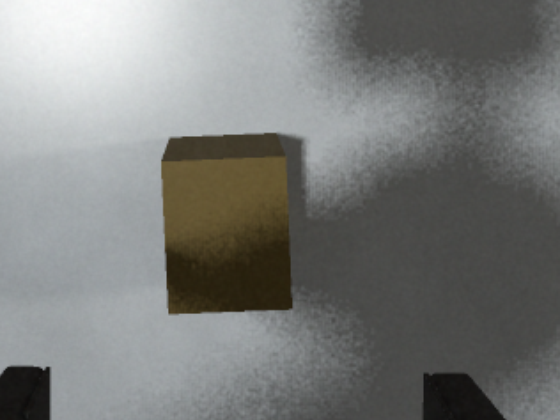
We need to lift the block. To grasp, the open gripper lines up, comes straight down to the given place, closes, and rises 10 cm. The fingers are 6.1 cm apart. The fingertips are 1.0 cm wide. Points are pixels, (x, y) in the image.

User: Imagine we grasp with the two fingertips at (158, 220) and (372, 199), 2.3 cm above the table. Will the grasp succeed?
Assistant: Yes.
